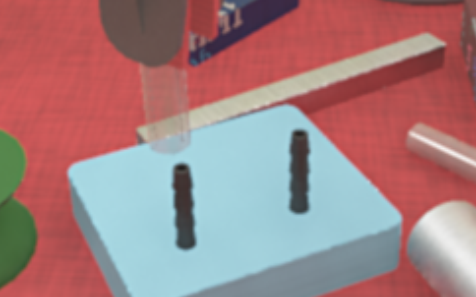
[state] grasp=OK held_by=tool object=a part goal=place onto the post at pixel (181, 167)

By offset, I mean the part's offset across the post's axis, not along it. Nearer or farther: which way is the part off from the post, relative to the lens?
Nearer
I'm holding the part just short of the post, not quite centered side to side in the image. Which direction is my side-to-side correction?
Rightward.
